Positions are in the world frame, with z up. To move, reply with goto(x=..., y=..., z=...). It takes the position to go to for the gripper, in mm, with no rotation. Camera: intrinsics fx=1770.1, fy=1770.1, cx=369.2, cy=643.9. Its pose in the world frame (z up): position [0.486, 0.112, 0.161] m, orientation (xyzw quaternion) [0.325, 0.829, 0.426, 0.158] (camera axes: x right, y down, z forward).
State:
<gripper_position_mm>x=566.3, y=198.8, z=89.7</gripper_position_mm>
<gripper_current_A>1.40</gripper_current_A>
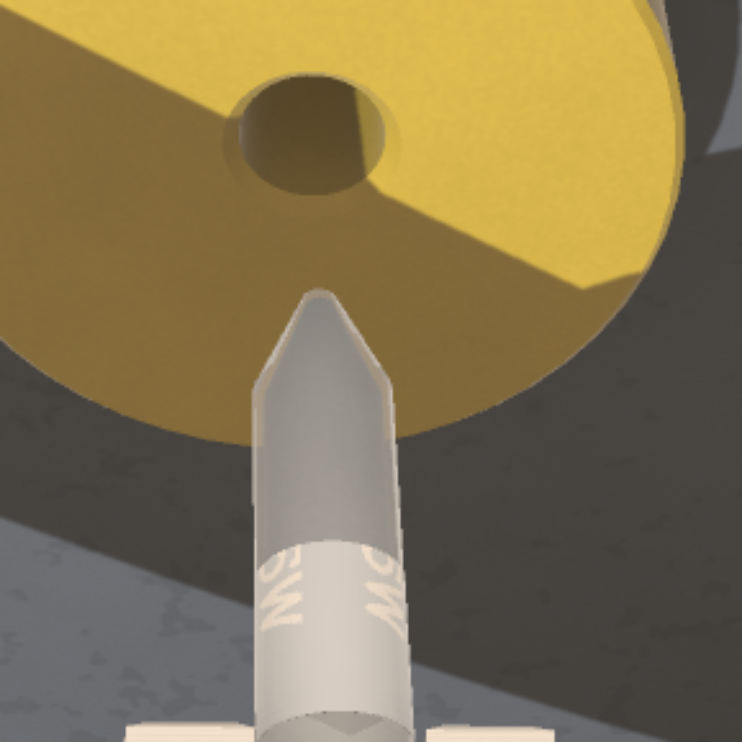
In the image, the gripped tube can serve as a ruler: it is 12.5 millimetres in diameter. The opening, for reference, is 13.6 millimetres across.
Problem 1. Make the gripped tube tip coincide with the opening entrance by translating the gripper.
goto(x=560.4, y=191.6, z=79.6)
